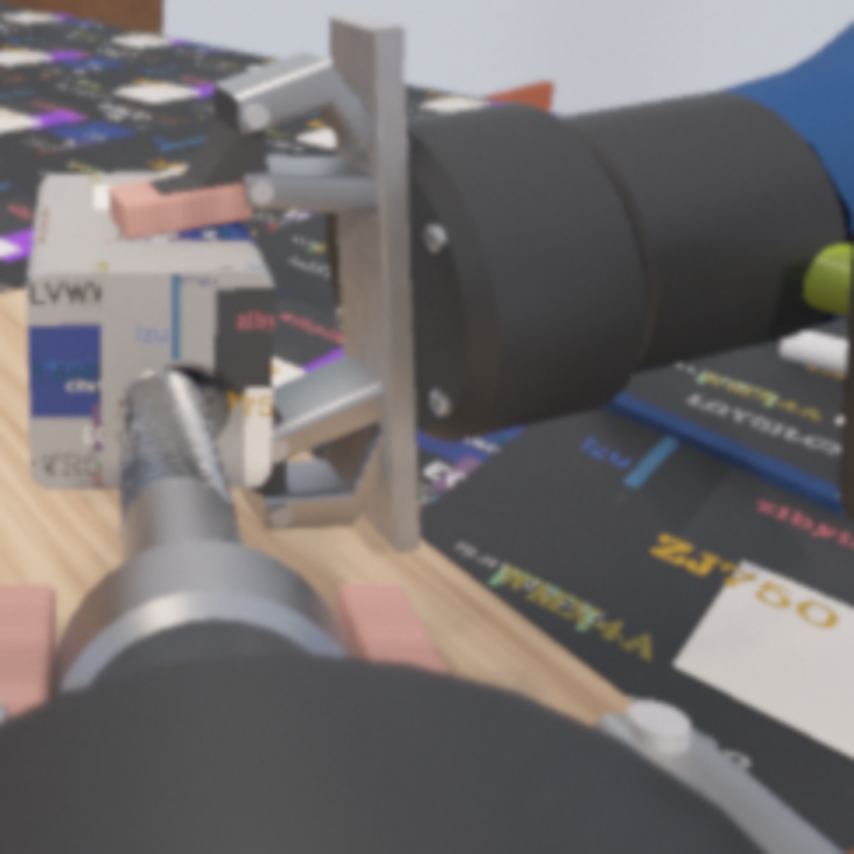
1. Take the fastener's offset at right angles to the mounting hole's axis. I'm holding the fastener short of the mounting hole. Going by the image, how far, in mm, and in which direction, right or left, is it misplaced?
4.1 mm, left
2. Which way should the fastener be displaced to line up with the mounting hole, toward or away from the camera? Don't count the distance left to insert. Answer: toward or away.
away
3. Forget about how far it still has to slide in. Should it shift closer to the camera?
No
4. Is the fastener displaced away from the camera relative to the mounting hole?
No
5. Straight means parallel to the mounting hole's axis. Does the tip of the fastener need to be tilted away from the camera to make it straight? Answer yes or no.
no
